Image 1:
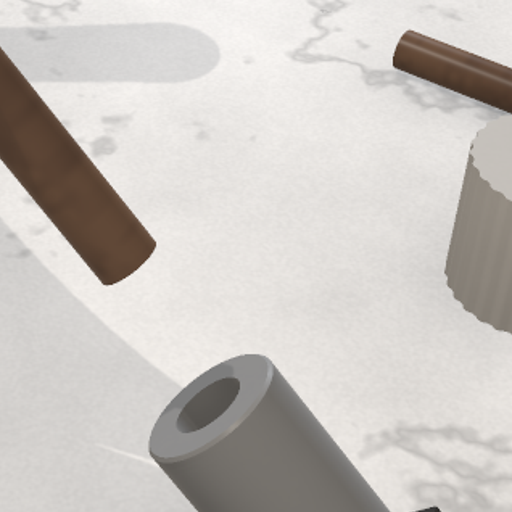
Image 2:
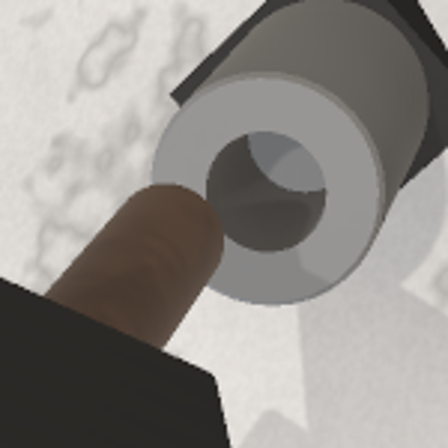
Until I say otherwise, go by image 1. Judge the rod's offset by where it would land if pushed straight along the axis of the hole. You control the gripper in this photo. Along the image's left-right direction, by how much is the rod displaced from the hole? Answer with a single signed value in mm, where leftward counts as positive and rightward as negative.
-3 mm

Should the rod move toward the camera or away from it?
away

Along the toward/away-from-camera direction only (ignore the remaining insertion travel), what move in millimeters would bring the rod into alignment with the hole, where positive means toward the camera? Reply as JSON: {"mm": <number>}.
{"mm": -2}
